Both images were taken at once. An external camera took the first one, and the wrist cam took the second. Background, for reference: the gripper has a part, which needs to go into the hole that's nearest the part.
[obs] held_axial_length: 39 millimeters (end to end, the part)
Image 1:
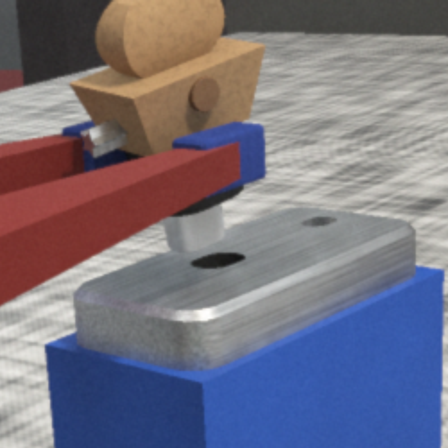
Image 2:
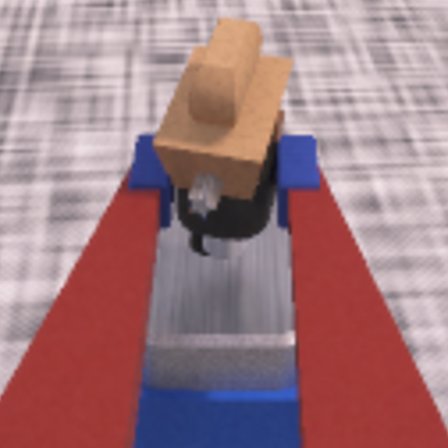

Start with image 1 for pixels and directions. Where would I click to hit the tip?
(197, 240)
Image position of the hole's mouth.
(218, 260)
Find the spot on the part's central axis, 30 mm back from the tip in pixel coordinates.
(164, 52)
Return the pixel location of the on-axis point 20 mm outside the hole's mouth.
(212, 137)
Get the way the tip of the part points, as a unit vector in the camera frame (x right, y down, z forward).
[0.19, 0.85, 0.49]
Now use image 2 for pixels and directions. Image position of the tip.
(226, 238)
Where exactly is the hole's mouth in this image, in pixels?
(210, 237)
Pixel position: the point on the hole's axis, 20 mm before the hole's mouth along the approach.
(210, 133)
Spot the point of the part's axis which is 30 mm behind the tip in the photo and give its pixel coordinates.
(226, 90)
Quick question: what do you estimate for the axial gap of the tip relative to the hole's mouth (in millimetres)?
6 mm
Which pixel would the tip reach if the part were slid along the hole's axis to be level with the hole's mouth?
(226, 268)
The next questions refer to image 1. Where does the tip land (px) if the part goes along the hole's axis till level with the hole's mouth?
(198, 275)
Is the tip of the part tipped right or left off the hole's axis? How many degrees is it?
right, 6°
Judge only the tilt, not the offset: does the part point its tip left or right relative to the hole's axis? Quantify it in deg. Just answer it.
right, 6°
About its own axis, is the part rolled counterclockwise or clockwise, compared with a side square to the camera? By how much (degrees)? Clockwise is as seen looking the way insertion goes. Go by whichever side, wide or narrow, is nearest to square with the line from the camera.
counterclockwise, 34°
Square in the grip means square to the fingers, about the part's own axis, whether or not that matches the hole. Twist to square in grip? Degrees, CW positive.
-13°
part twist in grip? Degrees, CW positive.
+13°
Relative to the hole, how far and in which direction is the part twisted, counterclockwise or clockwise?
It's twisted 13° clockwise.
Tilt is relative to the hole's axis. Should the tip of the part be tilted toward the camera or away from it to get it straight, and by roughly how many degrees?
Toward the camera, 8°
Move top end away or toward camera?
away
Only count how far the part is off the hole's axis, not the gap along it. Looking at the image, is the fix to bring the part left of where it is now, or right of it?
The fix is to bring it right.
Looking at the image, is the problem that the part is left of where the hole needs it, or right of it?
It's left of it.
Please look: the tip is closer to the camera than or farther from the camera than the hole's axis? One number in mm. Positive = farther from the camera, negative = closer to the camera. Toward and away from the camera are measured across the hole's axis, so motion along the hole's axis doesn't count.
-8
